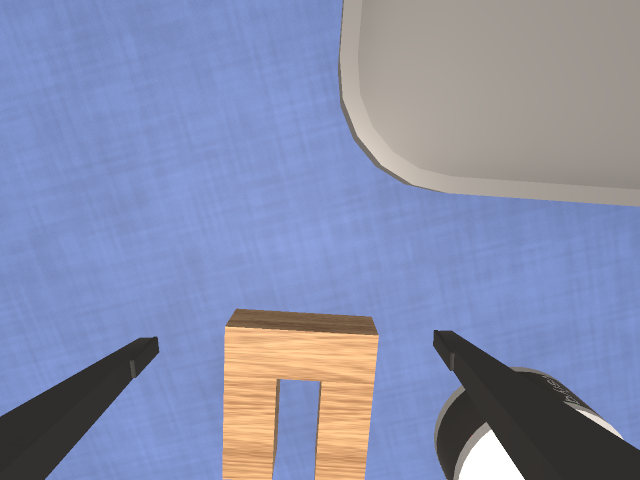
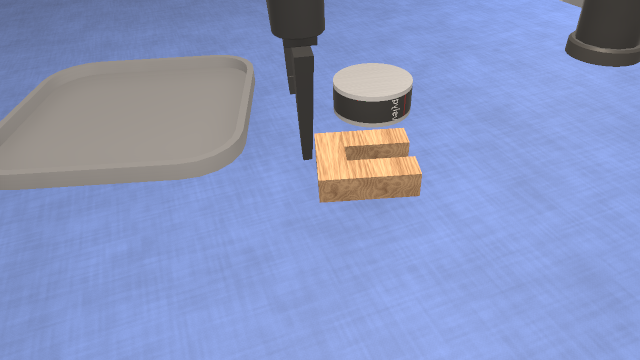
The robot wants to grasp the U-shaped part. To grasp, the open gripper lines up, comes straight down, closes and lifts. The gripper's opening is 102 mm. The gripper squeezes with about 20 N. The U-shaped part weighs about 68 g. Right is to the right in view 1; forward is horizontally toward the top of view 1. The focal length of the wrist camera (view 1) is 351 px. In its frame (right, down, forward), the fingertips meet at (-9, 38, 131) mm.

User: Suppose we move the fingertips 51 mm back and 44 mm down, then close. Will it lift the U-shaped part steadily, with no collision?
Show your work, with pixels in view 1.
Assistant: Open fingertips: (204, 396) and (400, 391)
Their height above the table: 14 mm
Way in: clear.
The fingers overlap it by 9 mm from their tips.
Width at the pads: 73 mm
Once gripped, the pads press on it about 5° from head-on.
Weight: about 68 g
Center of mass: (299, 390), 1 mm horizontally from the middle of where it's gripped
The pads can hold that.
Answer: Yes.

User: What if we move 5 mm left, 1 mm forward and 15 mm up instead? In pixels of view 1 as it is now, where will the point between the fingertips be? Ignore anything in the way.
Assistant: (279, 357)

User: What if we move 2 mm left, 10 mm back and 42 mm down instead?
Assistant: (296, 320)

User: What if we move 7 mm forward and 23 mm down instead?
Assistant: (299, 301)

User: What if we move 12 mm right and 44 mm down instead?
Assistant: (325, 299)

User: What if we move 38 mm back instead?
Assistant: (297, 432)

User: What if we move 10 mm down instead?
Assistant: (297, 329)
